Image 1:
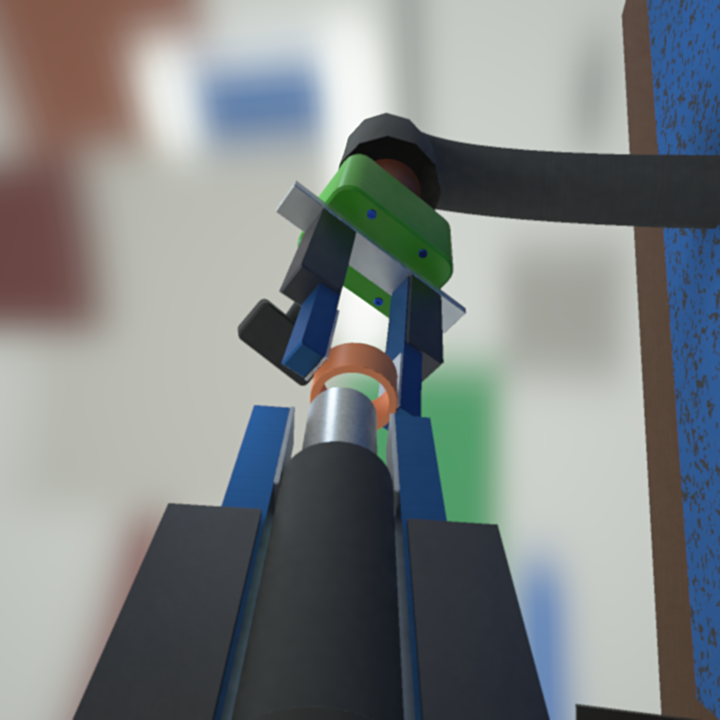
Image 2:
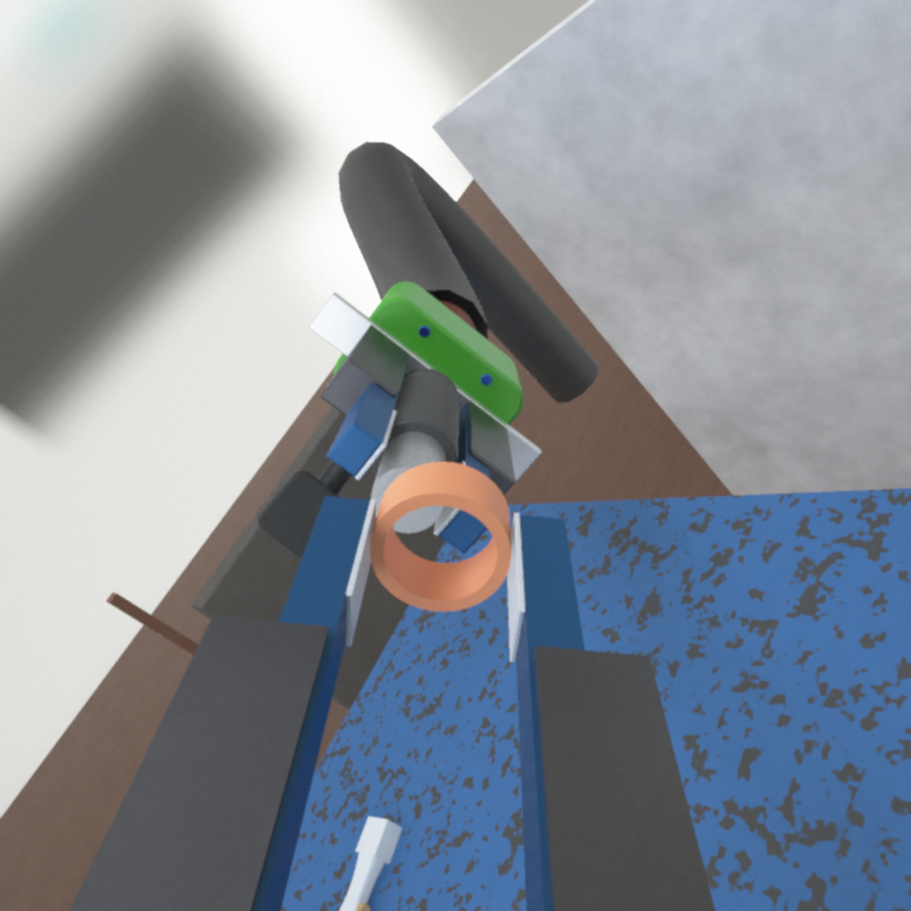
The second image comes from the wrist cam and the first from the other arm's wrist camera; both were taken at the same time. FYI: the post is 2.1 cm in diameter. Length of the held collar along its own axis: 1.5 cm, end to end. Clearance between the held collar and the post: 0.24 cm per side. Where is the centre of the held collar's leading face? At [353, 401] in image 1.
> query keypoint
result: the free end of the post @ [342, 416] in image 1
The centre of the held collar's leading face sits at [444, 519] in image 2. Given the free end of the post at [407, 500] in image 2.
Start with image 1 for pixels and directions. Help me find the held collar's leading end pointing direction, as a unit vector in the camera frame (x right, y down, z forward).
[-0.05, 0.55, -0.83]
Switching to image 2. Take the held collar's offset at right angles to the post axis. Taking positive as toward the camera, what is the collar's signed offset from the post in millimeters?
+11 mm
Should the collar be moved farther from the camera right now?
Yes
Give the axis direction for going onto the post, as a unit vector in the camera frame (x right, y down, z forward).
[0.00, -0.35, 0.94]
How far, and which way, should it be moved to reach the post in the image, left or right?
10 mm left
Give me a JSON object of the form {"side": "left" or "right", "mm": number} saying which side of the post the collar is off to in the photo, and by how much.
{"side": "right", "mm": 10}
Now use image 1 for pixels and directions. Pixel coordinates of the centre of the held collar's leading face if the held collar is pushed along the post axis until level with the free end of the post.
[350, 455]
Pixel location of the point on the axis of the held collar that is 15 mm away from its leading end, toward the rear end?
[356, 377]
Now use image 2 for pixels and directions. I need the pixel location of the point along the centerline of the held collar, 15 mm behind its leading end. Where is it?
[440, 554]
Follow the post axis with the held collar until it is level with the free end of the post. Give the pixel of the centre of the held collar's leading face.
[447, 471]
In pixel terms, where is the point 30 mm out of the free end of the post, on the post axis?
[398, 549]
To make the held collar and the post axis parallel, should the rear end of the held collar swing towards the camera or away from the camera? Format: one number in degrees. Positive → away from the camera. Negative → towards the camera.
-6
